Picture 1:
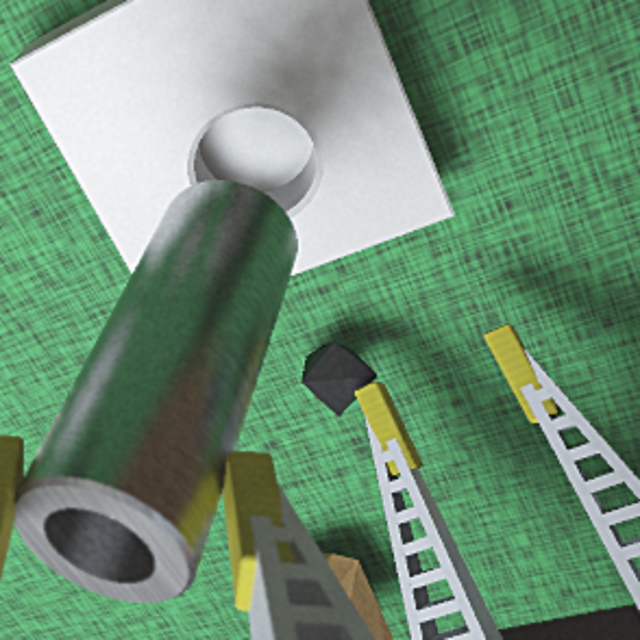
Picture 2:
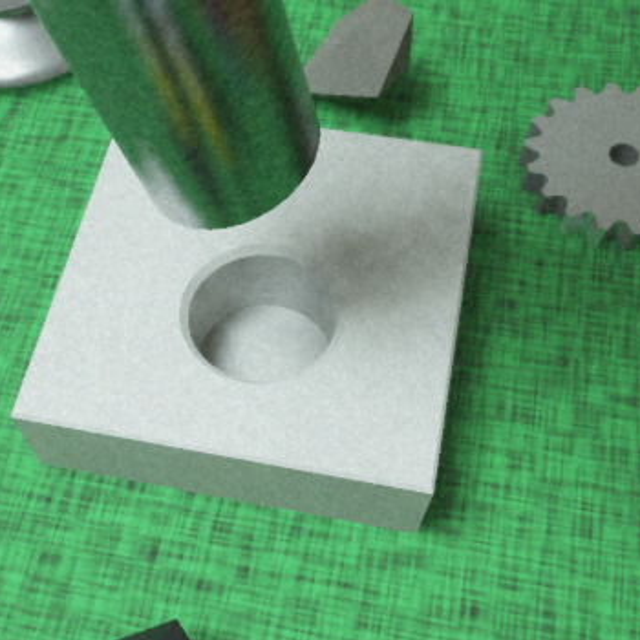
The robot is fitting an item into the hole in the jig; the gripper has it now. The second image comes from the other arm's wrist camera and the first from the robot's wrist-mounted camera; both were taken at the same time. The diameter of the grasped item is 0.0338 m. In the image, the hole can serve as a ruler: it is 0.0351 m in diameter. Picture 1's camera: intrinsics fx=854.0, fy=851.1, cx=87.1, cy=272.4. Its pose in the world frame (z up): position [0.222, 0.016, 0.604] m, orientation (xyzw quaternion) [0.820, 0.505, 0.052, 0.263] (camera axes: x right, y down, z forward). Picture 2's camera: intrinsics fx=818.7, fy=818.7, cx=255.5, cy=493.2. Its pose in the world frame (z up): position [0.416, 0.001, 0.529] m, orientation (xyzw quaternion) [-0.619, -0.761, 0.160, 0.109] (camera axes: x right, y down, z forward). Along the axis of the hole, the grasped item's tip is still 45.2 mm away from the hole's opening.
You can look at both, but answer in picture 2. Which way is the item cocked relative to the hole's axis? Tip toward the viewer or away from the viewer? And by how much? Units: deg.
0 degrees

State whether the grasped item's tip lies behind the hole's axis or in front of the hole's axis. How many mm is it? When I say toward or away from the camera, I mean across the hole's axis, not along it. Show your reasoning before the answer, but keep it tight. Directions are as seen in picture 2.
Picture 2: tip at [230, 152], hole at [262, 311]
Picture 1: tip at [228, 238], hole at [254, 168]
Let g be the gap along the axis, d the offset away from picture 2's camera, and s the offset to the right in picture 2
s ≈ -4.5 mm
In picture 2 it looks 28.5 mm out along the axis: 0.57 g + 0.82 d + 0.02 s = 28.5
In picture 1 it looks 17.3 mm out along the axis: 0.37 g - 0.7 d - 0.61 s = 17.3
Solving: g = 45.5 mm, d = 3.2 mm
So: Behind, 3.2 mm

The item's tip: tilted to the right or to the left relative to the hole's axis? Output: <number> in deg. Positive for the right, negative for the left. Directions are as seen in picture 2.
16

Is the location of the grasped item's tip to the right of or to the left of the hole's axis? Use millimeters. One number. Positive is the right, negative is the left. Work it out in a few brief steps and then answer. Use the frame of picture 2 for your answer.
Tip at [230, 152], hole at [262, 311]
Gap along the axis ≈ 45.2 mm
Pushed straight in, it lands at [242, 300]
Its miss has a component of 19.1 px to the left
Scale that way ≈ 4.28 px/mm
Offset = 19.1 / 4.28 = 4.5 mm
So: -4.5
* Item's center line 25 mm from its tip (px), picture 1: [201, 303]
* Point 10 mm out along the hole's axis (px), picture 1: [253, 181]
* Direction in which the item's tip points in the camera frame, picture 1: [0.36, -0.61, 0.70]
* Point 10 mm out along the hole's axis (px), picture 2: [260, 284]
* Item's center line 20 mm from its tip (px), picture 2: [190, 63]
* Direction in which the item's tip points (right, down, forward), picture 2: [0.30, 0.35, 0.89]
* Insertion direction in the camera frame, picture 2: [0.03, 0.38, 0.92]
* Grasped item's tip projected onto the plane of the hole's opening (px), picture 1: [234, 169]
